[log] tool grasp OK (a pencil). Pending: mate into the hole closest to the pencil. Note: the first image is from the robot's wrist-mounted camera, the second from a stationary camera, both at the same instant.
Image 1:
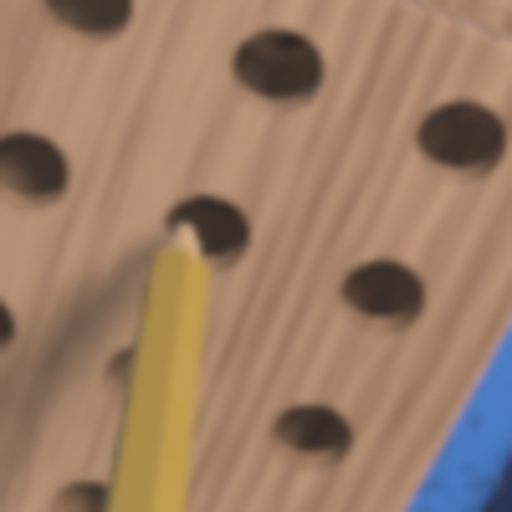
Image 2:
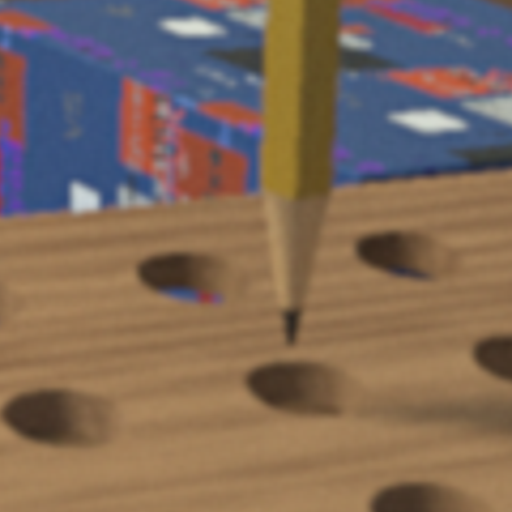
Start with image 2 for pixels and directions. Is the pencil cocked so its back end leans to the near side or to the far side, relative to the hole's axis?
near side
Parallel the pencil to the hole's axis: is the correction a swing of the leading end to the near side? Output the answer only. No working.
yes
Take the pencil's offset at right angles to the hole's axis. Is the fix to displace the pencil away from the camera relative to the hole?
Yes
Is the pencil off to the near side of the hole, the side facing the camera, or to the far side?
near
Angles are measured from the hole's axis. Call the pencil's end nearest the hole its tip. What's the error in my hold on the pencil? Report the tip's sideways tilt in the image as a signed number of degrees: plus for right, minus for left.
5°
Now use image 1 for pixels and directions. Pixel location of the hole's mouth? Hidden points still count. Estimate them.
(206,234)
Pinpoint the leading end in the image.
(185,221)
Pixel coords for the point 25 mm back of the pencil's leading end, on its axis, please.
(173,301)
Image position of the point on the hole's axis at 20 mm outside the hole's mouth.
(196,310)
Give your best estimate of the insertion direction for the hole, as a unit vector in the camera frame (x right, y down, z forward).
[0.00, -0.64, 0.77]
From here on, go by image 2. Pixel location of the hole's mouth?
(306,388)
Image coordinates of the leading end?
(290,344)
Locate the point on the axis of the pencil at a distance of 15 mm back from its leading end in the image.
(296,205)
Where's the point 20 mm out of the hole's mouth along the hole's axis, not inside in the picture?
(331,203)
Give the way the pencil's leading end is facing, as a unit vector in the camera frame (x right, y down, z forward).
[-0.05, 0.87, 0.49]
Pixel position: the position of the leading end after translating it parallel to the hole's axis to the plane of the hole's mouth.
(281,412)
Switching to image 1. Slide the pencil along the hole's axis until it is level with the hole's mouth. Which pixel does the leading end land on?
(190,195)
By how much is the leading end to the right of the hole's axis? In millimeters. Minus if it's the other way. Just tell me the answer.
-3.0
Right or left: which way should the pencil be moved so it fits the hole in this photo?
right
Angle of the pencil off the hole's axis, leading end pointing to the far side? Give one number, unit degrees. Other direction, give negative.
6
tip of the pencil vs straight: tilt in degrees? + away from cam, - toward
+6°
